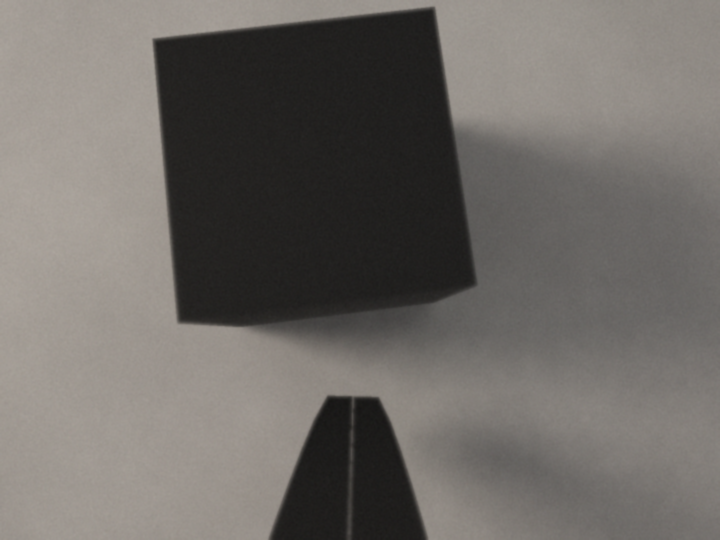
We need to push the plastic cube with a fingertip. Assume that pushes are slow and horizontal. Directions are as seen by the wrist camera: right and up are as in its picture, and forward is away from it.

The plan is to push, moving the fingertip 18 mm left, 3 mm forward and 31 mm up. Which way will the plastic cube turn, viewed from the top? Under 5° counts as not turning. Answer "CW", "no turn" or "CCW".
CW
